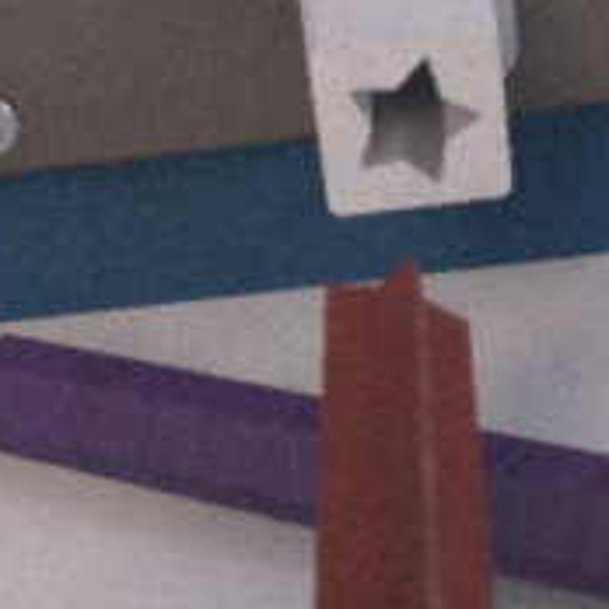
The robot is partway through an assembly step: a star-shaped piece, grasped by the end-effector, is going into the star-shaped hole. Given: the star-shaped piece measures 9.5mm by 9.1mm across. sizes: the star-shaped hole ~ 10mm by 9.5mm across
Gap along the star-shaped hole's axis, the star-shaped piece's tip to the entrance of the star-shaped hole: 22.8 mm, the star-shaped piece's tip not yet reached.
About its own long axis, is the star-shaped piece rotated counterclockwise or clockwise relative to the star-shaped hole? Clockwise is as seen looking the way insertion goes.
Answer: clockwise
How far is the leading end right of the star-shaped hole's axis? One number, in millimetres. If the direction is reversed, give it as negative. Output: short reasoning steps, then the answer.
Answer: Leading end at (390, 323), star-shaped hole at (411, 123)
Gap along the axis ≈ 22.8 mm
Pushed straight in, it lands at (387, 180)
Its miss has a component of 25.6 px left
Scale that way ≈ 13.88 px/mm
Offset = 25.6 / 13.88 = 1.8 mm
Answer: -1.8
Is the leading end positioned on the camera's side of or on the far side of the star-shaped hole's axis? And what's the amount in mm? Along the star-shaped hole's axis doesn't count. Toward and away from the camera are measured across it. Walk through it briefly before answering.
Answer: Leading end at (390, 323), star-shaped hole at (411, 123)
Gap along the axis ≈ 22.8 mm
Pushed straight in, it lands at (387, 180)
Its miss has a component of 56.0 px away from the camera
Scale that way ≈ 12.97 px/mm
Offset = 56.0 / 12.97 = 4.3 mm
Answer: far side, 4.3 mm
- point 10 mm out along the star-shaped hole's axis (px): (414, 179)
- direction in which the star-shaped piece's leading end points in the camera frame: [0.05, -0.54, 0.84]
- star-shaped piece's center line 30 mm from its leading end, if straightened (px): (395, 584)
